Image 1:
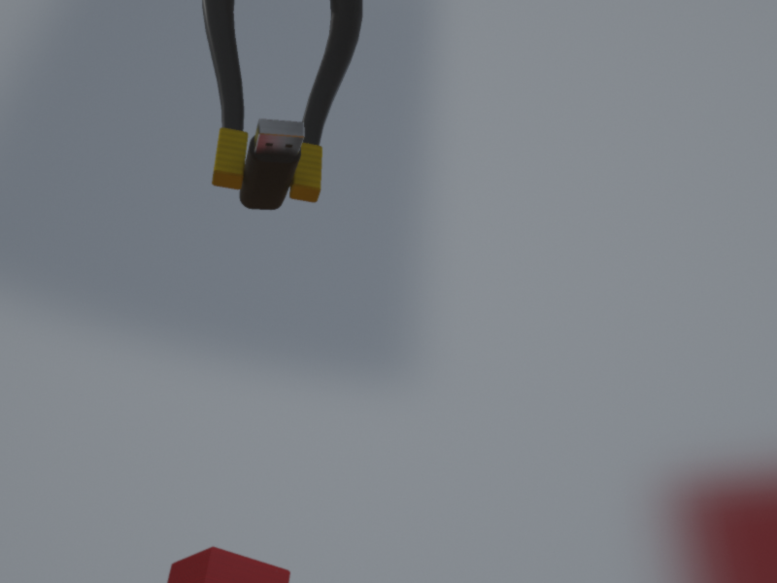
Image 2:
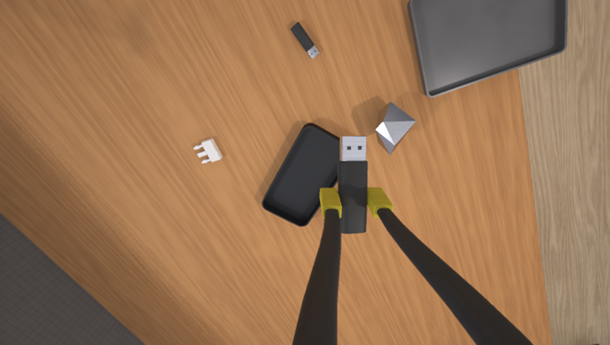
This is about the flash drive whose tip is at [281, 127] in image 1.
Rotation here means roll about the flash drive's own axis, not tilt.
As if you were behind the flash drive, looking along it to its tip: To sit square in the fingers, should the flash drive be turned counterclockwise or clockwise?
counterclockwise
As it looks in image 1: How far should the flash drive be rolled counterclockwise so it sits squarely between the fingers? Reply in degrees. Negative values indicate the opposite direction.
-7
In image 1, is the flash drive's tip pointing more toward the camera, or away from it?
toward
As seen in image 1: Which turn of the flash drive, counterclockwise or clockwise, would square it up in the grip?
clockwise
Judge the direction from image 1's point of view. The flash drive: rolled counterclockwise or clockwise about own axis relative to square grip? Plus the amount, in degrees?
7° counterclockwise
